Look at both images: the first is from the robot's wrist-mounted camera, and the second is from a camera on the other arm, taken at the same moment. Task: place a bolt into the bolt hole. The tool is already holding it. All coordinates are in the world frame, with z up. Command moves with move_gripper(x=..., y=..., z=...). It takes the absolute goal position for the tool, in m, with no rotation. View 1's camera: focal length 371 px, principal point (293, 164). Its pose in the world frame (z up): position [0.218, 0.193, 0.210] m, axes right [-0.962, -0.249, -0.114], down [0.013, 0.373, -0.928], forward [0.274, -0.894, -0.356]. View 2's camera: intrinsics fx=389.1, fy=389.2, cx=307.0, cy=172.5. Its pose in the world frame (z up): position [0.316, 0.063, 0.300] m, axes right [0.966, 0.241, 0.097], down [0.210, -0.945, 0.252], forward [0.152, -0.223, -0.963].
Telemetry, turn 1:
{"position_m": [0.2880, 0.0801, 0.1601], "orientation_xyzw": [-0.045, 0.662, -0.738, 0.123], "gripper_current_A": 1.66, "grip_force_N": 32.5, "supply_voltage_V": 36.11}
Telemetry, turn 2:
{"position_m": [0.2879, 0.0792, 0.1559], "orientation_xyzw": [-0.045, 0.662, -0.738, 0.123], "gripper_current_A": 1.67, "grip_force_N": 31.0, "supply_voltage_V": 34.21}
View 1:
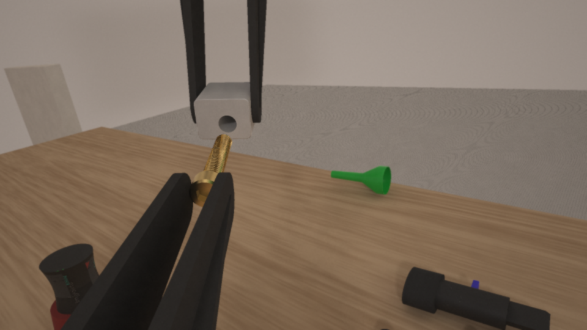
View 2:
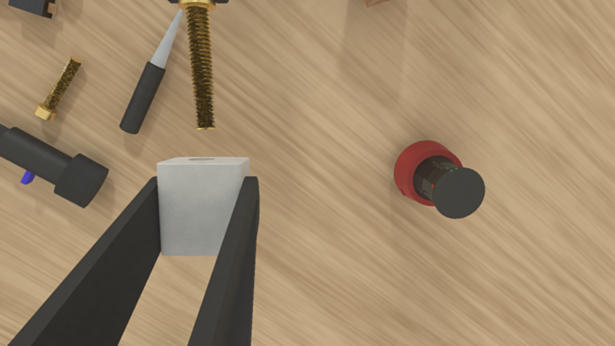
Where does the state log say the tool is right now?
[0.2879, 0.0792, 0.1559]
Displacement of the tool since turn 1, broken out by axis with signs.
[-0.0001, -0.0009, -0.0042]
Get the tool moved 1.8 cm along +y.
move_gripper(x=0.2879, y=0.0972, z=0.1559)
